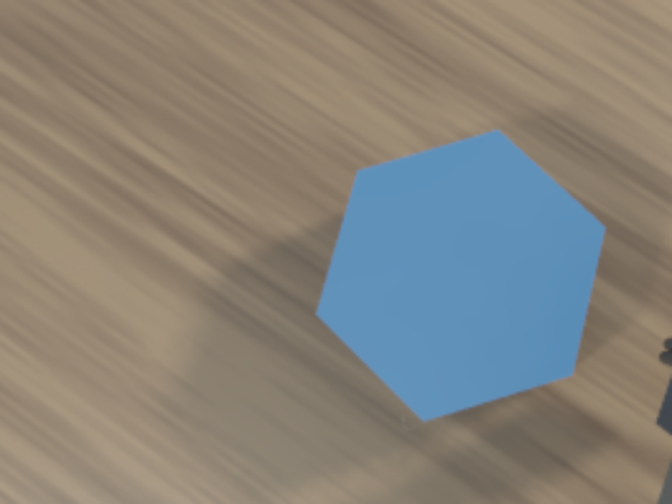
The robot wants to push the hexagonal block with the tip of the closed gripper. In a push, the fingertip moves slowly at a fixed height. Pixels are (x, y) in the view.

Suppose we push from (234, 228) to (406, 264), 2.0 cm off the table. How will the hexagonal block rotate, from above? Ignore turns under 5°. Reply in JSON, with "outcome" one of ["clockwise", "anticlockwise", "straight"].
{"outcome": "straight"}
